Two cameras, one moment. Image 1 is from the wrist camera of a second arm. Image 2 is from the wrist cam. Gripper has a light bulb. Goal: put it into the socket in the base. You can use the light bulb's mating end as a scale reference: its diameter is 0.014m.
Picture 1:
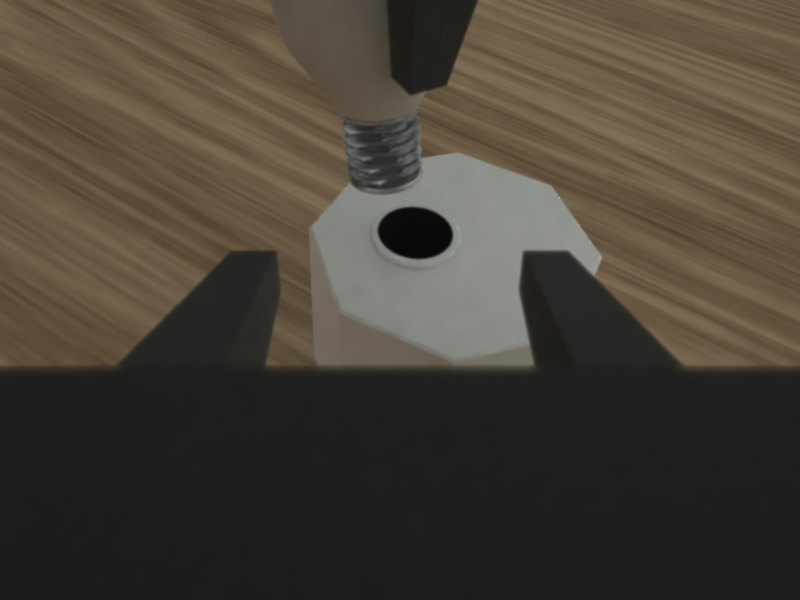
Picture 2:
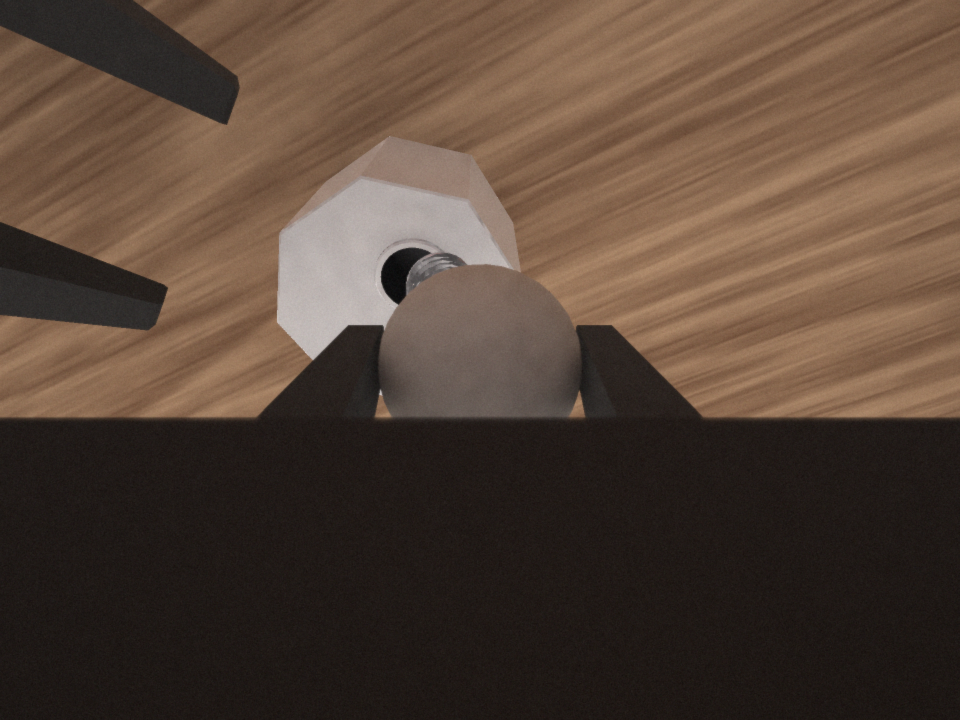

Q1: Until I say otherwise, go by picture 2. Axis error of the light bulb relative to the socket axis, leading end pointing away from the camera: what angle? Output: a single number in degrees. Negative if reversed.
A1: +4
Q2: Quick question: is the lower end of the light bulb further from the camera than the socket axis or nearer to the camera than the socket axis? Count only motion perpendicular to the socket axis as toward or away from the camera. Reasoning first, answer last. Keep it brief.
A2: Picture 2: leading end at [439, 283], socket at [414, 279]
Picture 1: leading end at [386, 178], socket at [415, 232]
Let g be the gap along the axis, d the offset away from picture 2's camera, and s the offset to the right in picture 2
s ≈ 5.2 mm
In picture 2 it looks -0.5 mm out along the axis: 0.42 g + 0.91 d - 0.05 s = -0.5
In picture 1 it looks 9.2 mm out along the axis: 0.73 g + 0.27 d + 0.63 s = 9.2
Solving: g = 9.9 mm, d = -4.8 mm
Answer: nearer
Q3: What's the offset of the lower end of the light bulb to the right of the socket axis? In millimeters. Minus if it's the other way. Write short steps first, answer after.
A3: Leading end at [439, 283], socket at [414, 279]
Gap along the axis ≈ 10.0 mm
Pushed straight in, it lands at [442, 264]
Its miss has a component of 24.3 px to the right
Scale that way ≈ 4.66 px/mm
Offset = 24.3 / 4.66 = 5.2 mm
Answer: +5.2
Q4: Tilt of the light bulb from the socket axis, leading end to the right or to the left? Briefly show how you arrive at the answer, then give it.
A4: Leading end at [439, 283]
30 mm back along its center line: [477, 360]
If it were straight, that would be at [427, 365]
The difference has a component of 47.8 px to the right
At about 6.51 px/mm, that's 47.8 / 6.51 = 7.3 mm
Its rear end leans asin(7.3 / 30) = 14° that way, so its leading end points to the left
Answer: left
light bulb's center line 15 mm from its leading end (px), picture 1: [378, 99]
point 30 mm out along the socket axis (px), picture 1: [431, 96]
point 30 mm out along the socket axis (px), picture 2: [396, 351]
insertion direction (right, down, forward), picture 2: [0.00, -0.54, 0.84]
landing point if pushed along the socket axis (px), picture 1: [383, 218]
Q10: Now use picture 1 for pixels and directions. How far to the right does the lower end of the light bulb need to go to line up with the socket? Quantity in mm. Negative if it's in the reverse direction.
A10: +6.5
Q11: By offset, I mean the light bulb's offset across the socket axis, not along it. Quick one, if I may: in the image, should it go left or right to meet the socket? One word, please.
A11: right
